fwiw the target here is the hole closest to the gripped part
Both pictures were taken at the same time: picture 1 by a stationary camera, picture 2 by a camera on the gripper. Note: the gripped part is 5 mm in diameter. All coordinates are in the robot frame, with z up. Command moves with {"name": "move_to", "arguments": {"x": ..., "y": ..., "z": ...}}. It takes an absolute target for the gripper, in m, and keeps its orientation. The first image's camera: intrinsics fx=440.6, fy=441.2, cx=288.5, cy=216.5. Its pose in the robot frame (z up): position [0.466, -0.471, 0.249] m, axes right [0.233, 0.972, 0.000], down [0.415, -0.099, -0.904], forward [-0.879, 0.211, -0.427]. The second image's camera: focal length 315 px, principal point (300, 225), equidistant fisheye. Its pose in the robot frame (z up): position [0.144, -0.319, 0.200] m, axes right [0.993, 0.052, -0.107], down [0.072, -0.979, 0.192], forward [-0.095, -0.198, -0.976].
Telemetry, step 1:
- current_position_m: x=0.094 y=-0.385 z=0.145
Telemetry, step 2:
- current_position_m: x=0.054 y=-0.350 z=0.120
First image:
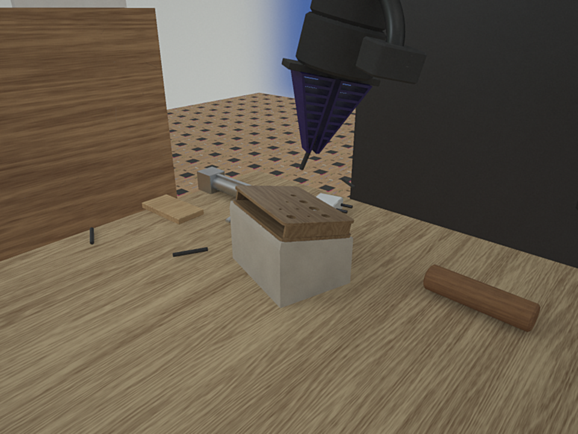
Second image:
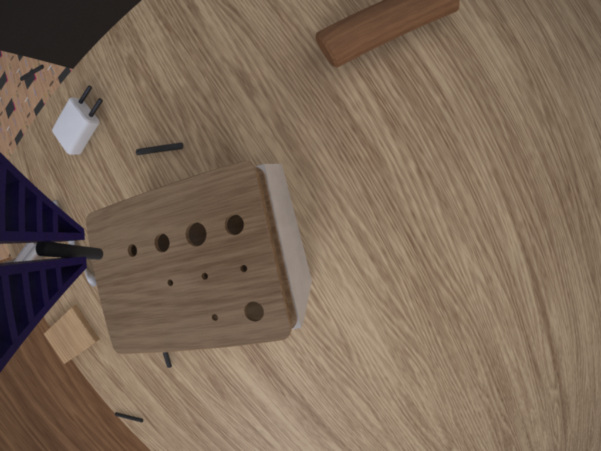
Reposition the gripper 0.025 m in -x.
{"name": "move_to", "arguments": {"x": 0.029, "y": -0.350, "z": 0.120}}
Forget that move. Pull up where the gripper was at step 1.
x=0.094 y=-0.385 z=0.145
